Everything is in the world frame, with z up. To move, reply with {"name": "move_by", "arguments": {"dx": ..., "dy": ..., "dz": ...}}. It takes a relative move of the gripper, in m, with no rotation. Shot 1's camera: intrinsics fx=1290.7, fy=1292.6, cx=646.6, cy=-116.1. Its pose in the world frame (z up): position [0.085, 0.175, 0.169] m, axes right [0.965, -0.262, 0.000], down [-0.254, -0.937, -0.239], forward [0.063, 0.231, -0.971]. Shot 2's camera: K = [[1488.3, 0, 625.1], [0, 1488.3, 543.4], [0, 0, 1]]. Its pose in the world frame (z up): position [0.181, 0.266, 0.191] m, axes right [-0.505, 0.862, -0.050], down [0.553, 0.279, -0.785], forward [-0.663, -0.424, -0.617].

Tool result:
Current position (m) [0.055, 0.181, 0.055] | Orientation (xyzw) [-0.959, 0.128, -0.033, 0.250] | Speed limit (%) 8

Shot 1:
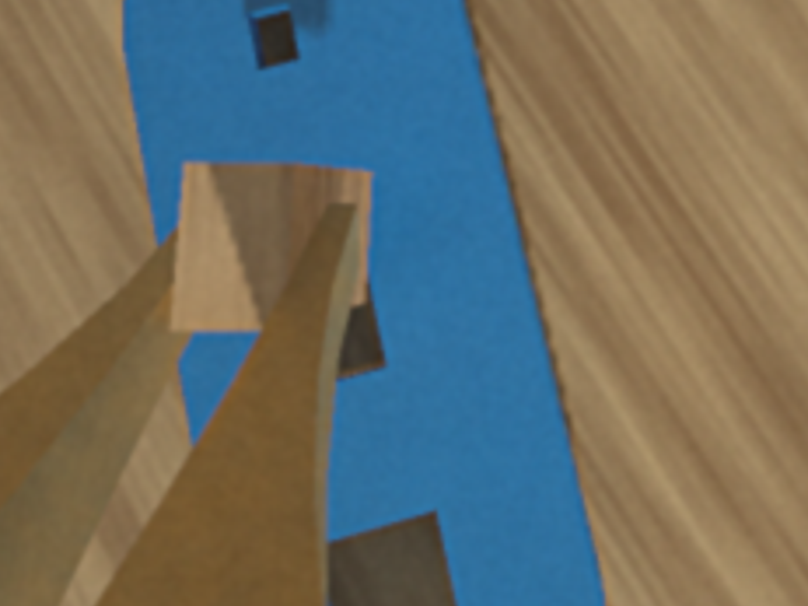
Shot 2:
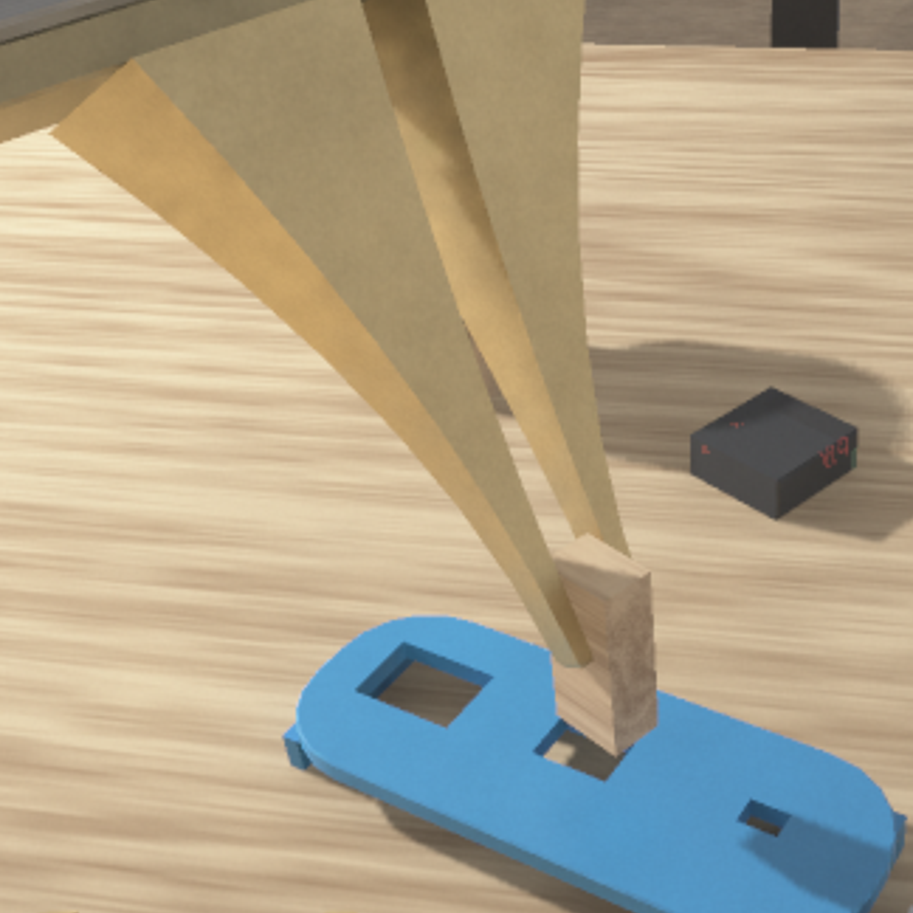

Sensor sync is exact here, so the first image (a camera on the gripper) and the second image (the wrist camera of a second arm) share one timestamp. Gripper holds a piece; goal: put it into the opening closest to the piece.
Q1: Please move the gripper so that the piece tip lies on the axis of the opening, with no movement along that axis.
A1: {"name": "move_by", "arguments": {"dx": -0.004, "dy": -0.008, "dz": 0.000}}
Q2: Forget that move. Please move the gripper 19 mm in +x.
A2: {"name": "move_by", "arguments": {"dx": 0.019, "dy": 0.000, "dz": 0.000}}
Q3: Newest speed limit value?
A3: 8%
